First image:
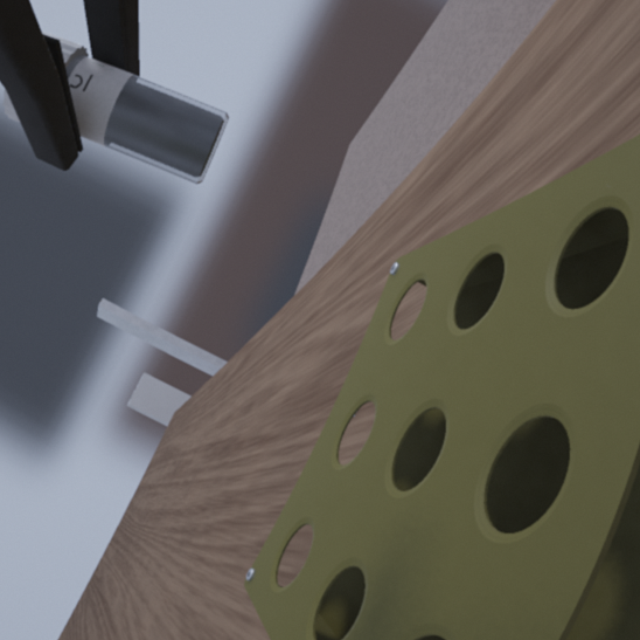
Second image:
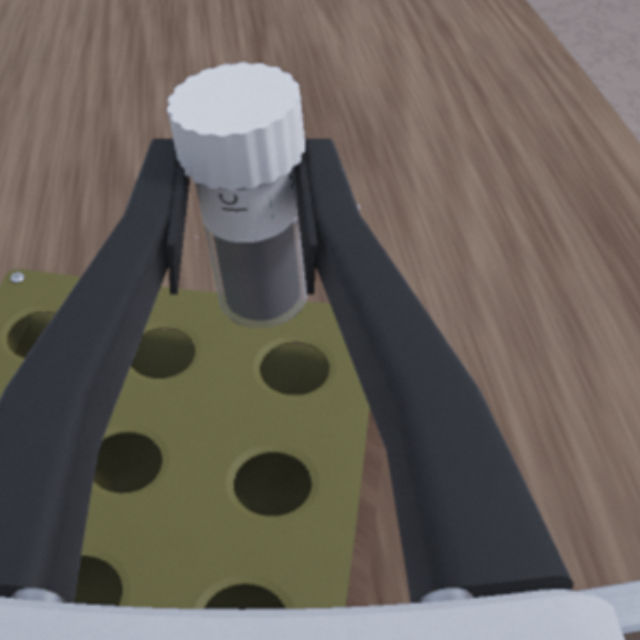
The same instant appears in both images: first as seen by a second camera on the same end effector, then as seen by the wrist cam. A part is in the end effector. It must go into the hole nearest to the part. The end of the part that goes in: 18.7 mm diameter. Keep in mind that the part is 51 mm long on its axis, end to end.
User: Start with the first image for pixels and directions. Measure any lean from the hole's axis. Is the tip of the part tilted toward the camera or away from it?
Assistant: away
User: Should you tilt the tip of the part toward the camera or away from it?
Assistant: toward
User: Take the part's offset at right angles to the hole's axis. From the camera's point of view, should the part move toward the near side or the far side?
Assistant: Toward the far side.
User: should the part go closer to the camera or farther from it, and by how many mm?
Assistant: farther from the camera, 0.9 mm
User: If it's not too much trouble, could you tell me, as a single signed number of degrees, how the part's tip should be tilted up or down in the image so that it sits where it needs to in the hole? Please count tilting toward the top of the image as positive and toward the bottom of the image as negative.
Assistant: -4°
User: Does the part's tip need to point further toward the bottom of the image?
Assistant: Yes
